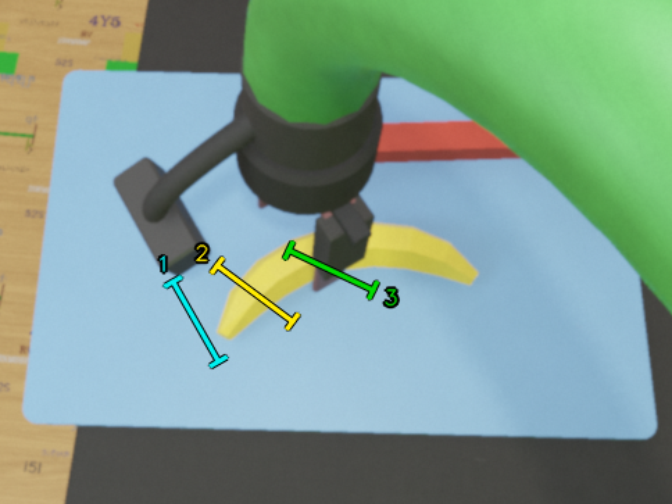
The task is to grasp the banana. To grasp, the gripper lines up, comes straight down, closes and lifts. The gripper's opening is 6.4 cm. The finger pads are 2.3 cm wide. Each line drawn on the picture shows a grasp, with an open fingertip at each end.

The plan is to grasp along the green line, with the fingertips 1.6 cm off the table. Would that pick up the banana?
No
